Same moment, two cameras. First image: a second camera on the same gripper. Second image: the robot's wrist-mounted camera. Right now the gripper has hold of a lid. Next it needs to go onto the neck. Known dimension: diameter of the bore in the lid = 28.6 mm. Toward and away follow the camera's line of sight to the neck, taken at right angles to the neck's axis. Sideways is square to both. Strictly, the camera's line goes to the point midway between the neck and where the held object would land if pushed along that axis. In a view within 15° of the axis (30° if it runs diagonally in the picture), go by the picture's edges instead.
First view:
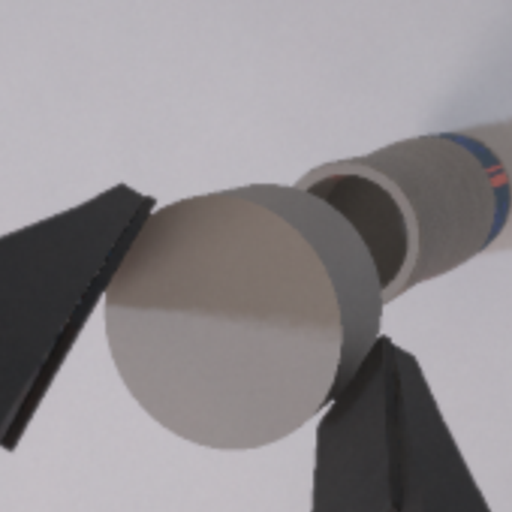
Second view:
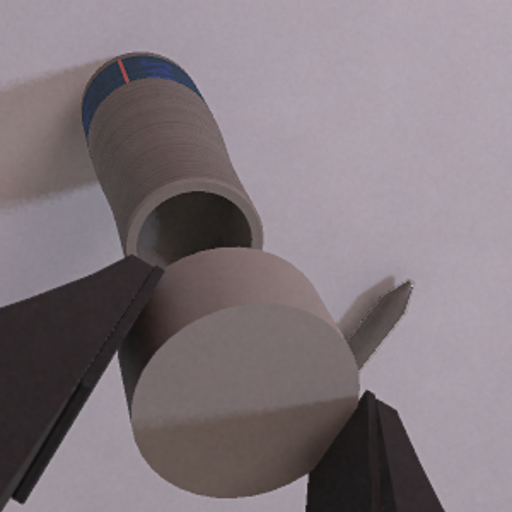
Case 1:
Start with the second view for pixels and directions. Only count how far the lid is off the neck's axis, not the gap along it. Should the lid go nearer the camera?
No
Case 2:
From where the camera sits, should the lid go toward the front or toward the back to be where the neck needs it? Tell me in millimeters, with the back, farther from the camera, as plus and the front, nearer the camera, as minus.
+3.8 mm
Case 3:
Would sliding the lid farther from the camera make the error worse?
No
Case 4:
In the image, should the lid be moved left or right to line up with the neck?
Right
